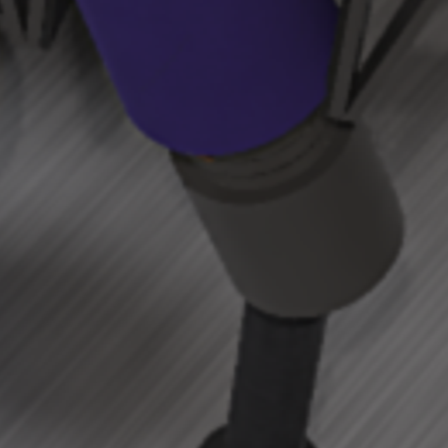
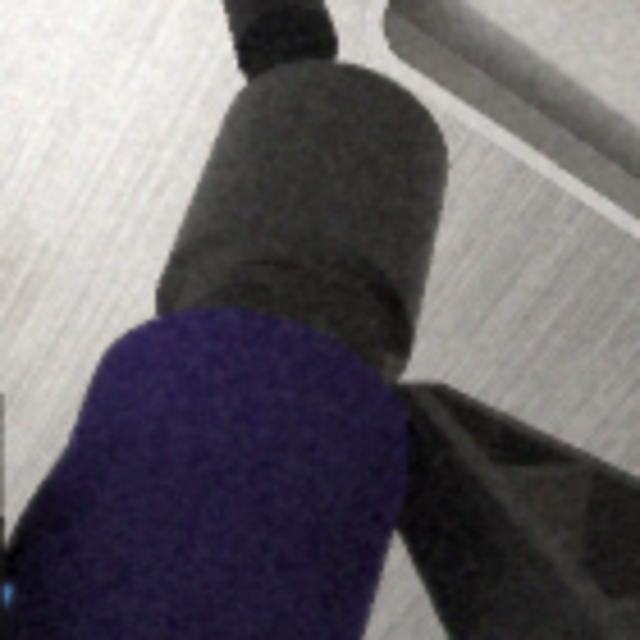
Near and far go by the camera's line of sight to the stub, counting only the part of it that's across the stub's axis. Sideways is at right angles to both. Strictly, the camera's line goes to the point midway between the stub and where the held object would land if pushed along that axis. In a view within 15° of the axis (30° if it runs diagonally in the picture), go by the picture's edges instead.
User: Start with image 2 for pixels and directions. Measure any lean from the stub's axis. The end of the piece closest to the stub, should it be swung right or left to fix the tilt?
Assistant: It should be swung left.
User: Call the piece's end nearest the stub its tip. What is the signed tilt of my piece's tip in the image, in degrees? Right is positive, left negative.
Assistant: 20°
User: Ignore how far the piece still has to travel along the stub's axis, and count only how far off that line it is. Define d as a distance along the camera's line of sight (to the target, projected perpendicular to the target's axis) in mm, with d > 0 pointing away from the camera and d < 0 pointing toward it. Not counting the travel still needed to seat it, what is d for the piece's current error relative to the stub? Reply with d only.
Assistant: 2.8
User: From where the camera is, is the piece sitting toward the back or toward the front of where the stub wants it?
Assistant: back
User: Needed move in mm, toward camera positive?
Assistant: 2.8 mm
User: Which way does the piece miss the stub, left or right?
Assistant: right
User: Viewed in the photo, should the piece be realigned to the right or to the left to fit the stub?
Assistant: Left
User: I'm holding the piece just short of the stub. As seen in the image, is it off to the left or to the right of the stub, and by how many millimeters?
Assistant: To the right, 1.3 mm
